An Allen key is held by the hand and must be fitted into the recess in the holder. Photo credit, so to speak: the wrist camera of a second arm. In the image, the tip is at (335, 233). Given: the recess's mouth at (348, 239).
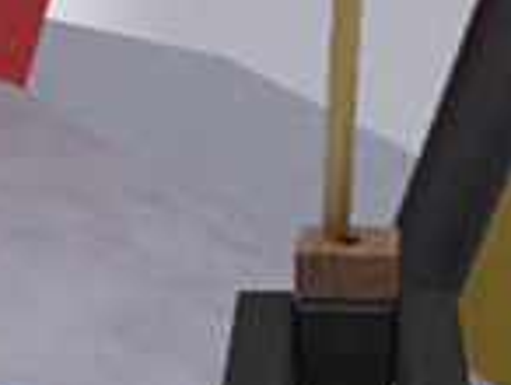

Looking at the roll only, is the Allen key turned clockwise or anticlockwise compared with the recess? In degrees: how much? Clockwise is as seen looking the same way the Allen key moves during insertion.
Hard to tell from this view: probably between 35° clockwise and 18° anticlockwise. A closer look or another angle would help.
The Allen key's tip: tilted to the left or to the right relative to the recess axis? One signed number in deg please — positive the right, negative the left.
-2
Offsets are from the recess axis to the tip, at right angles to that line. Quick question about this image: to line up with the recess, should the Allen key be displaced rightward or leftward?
It should be displaced rightward.
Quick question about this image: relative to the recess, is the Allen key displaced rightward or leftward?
It's displaced leftward.
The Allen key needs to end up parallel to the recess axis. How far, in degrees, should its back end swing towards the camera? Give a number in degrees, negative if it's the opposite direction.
-9
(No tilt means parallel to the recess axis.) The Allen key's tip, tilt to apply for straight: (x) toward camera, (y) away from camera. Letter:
x
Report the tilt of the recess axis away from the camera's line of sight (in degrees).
74
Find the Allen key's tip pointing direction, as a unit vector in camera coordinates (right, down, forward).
[-0.05, 0.90, 0.44]
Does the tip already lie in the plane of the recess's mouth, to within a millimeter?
yes
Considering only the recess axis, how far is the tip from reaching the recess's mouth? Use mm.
0.8 mm
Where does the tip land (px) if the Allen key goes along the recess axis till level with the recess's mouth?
(335, 238)
